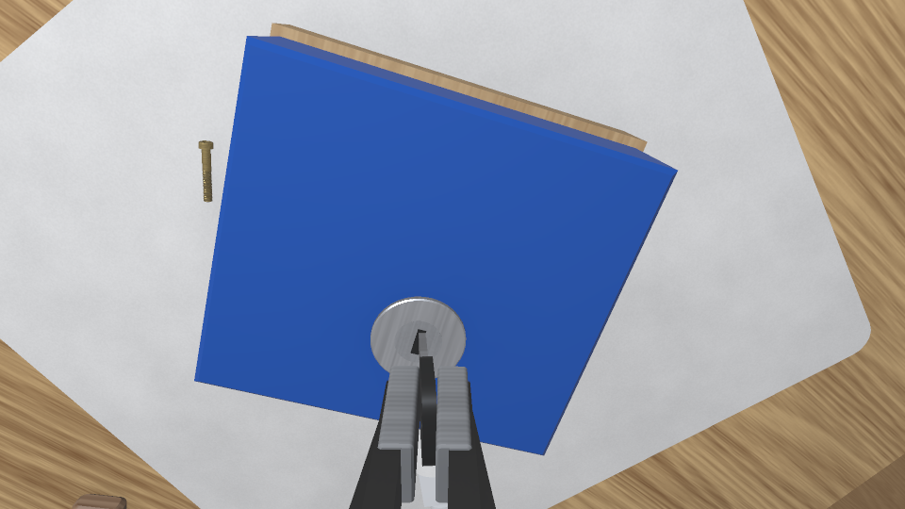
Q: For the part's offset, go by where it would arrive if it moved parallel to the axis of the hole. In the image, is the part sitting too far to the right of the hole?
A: Yes
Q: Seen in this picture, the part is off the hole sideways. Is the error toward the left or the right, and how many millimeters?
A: Toward the right, 1.0 mm
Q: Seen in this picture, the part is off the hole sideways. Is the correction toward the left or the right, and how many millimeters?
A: Toward the left, 1.0 mm
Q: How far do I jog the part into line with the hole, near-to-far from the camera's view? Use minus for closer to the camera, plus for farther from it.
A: +2.1 mm
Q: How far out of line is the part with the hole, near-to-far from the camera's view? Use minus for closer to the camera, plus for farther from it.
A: -2.1 mm
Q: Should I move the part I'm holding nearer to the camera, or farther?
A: I should move it farther.
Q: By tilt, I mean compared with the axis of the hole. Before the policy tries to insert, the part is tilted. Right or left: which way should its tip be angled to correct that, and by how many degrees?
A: Right, 2 degrees
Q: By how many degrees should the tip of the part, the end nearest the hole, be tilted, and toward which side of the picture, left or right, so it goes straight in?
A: 2° to the right
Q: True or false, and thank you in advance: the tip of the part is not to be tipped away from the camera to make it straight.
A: True
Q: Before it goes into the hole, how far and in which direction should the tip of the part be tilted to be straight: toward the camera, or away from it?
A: 5° toward the camera
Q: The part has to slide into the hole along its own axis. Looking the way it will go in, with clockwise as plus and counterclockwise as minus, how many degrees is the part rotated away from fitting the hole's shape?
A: -16°
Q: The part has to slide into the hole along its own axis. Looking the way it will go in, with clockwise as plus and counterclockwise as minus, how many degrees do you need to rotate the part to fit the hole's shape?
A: +16°
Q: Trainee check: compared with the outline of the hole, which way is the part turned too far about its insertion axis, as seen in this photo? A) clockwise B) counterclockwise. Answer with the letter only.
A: B
